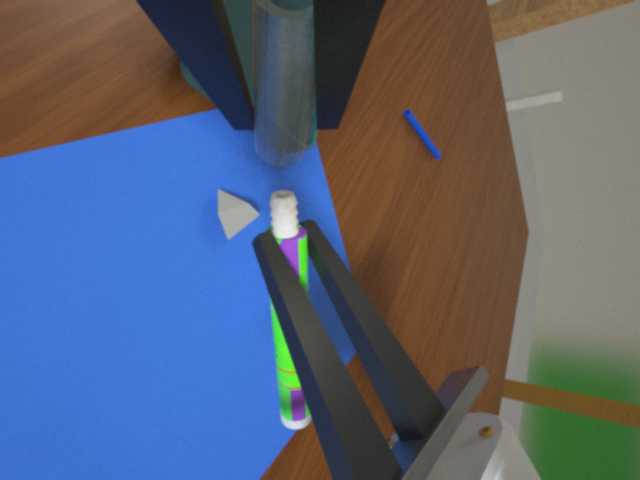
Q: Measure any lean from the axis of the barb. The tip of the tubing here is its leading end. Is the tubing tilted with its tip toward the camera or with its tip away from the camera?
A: It's tilted 34° with its tip away from the camera.

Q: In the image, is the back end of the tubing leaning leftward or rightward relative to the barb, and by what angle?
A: Rightward, 5°

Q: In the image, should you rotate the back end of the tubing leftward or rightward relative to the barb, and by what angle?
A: Leftward, 5°

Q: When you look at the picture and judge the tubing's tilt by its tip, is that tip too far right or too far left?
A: The tip is too far left.
